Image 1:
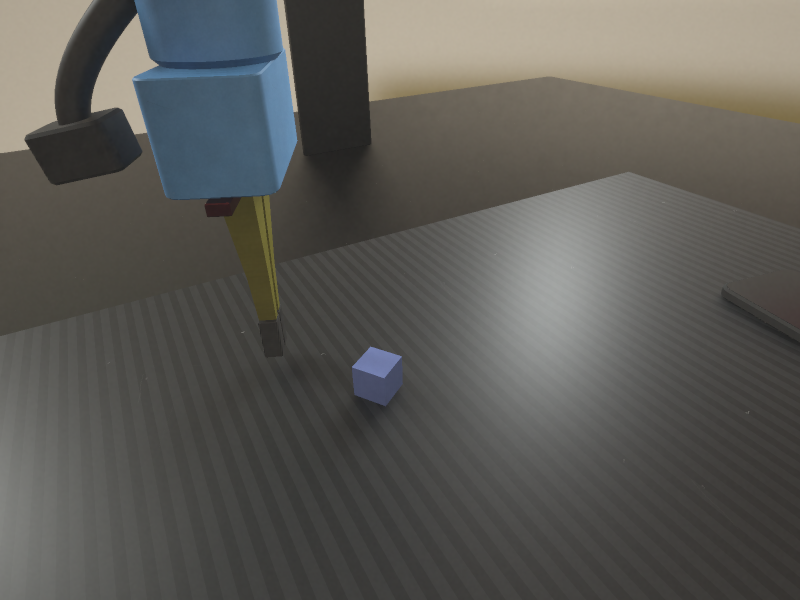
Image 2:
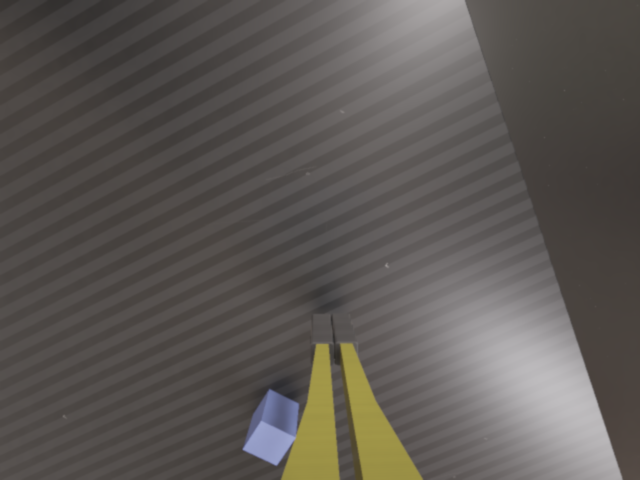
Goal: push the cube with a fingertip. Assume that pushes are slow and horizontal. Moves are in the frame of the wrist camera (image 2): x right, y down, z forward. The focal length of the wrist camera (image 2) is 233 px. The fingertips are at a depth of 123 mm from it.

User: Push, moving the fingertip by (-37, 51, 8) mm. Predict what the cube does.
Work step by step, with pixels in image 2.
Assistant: The push goes from (330, 323) to (265, 407).
In image 2, it goes mostly down.
The center of mass is at (272, 425).
The push's line passes left of the center of mass.
Pushing down, left of the center of mass, turns it counterclockwise.
Answer: It slides, and turns counterclockwise by about 30° (seen from above).

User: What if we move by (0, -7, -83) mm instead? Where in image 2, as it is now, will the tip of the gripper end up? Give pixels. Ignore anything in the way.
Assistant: (353, 454)

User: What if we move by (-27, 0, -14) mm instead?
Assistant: (273, 334)

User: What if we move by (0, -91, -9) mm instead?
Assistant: (331, 143)

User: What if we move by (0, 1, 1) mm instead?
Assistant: (330, 325)

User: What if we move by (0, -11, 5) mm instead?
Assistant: (330, 300)
